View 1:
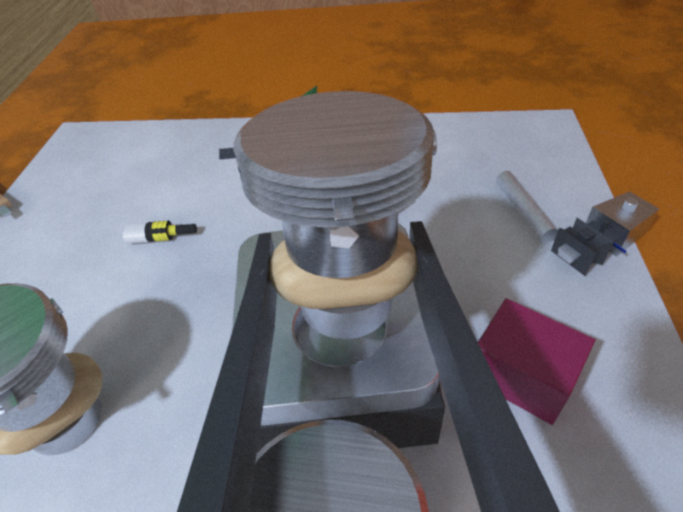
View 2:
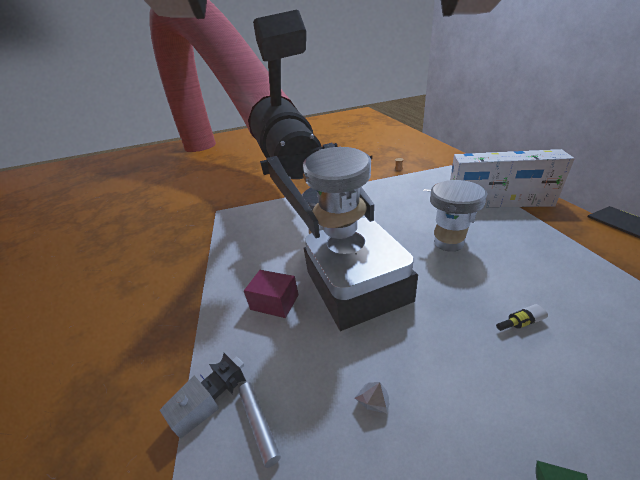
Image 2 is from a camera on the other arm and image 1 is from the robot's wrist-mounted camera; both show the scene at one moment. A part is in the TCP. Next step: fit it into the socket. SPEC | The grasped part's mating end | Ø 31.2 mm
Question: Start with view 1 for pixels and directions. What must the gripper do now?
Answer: Swing the part's upper end 6.3° toward the viewer, pivoting on its tip. Shift the part 3 mm to the left and 3 mm away from the viewer. Then guide it straight in.
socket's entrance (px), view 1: (339, 323)
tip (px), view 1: (346, 305)
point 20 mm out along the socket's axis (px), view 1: (335, 290)
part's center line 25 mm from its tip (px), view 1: (342, 250)
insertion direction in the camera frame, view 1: [0.07, 0.68, 0.73]
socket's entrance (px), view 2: (345, 241)
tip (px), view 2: (340, 227)
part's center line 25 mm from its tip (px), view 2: (339, 205)
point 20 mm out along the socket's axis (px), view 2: (344, 223)
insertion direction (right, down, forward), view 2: [0.11, 0.81, 0.58]
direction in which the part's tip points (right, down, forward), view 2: [0.09, 0.74, 0.67]
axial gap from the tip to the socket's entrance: 15 mm
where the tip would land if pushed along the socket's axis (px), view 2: (341, 241)
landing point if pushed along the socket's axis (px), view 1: (349, 329)
